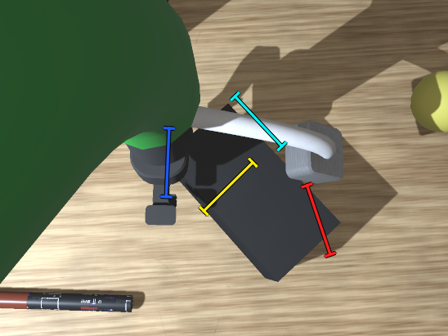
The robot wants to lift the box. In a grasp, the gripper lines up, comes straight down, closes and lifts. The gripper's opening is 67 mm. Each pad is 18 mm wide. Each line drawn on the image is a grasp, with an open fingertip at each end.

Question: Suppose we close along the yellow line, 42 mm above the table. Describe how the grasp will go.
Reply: A finger hits the box on the way in.
